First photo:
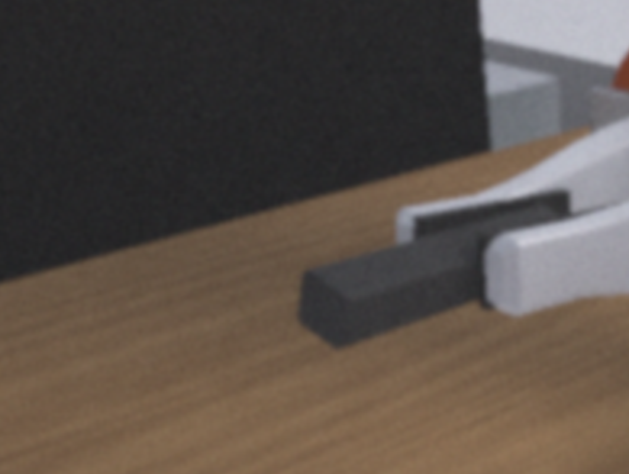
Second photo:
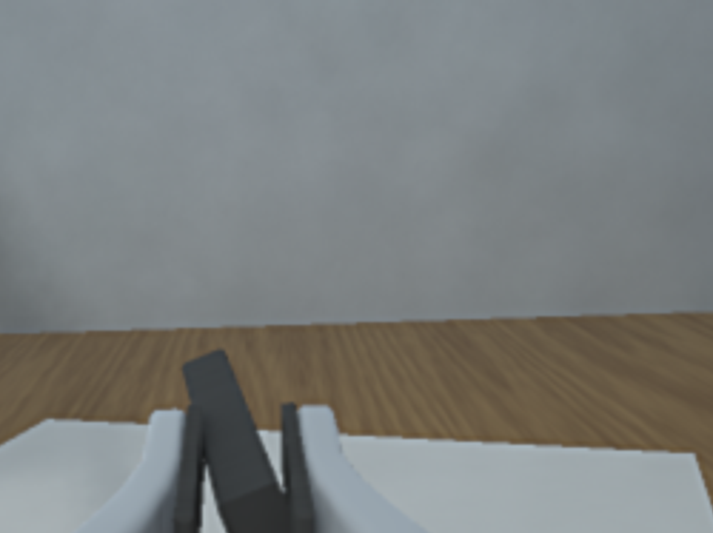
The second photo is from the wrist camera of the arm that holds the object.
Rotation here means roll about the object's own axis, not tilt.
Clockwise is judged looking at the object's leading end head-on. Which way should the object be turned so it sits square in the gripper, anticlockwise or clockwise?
Anticlockwise
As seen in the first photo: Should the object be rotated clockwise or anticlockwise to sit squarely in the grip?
Anticlockwise
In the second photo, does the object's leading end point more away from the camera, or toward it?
Away
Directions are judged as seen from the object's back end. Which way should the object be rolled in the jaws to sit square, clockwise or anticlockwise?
Clockwise
